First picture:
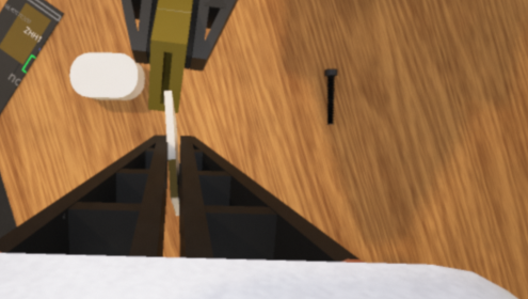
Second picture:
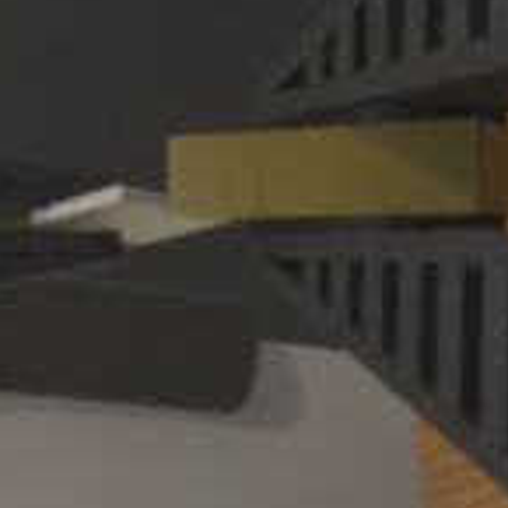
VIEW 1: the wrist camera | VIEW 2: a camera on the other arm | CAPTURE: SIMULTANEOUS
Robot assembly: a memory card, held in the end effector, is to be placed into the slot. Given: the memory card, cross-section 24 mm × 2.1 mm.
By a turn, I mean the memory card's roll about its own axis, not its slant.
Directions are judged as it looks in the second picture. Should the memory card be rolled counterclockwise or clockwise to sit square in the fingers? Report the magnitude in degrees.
Counterclockwise, 4°
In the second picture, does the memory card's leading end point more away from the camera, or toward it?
Toward
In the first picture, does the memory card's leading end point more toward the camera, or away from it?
Away
